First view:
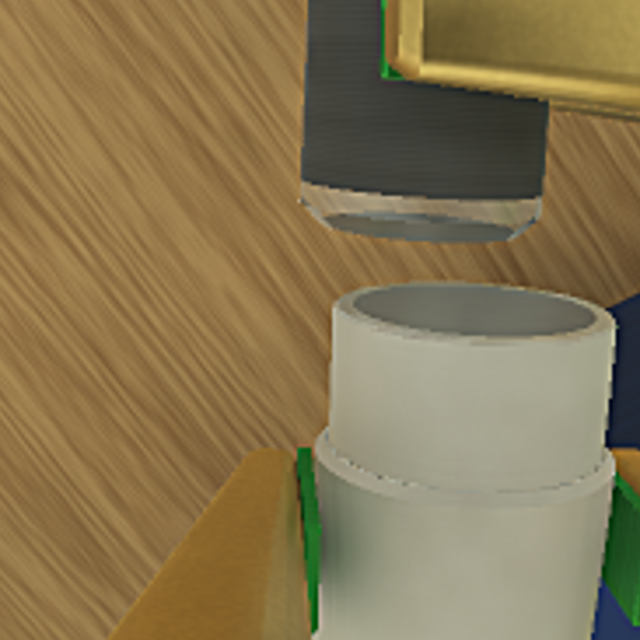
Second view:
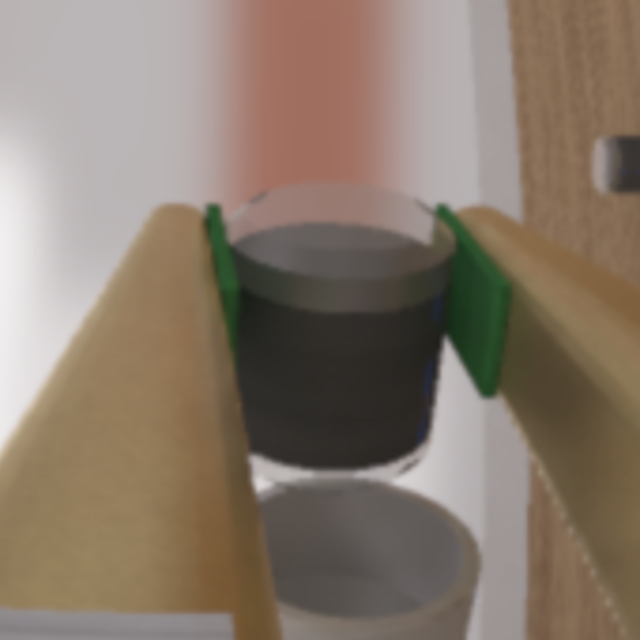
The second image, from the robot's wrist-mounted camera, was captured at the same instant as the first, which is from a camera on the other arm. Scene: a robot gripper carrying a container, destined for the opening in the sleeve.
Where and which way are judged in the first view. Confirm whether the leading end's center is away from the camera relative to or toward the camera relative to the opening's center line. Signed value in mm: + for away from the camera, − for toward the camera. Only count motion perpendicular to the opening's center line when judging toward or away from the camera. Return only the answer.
-4.8

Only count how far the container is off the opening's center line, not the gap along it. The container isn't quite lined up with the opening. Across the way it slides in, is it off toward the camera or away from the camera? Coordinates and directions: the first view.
toward

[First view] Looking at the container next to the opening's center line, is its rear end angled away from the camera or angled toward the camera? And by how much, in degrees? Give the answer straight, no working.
Toward, 0.4°

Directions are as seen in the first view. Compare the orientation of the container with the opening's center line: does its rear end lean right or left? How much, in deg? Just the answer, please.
Right, 1.2°

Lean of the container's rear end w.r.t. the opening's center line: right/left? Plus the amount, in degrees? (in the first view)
Right, 1.2°
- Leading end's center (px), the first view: [419, 226]
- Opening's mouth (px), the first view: [475, 307]
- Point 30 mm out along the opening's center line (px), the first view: [488, 17]
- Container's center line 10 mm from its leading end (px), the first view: [425, 125]
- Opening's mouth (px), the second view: [348, 546]
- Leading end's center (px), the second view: [322, 444]
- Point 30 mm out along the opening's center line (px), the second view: [378, 298]
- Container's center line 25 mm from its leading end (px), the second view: [339, 236]
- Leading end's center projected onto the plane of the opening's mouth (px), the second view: [314, 509]
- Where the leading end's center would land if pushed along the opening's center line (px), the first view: [415, 314]

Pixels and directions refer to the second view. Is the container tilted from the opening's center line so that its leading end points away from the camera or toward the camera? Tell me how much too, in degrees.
Away, 1.2°
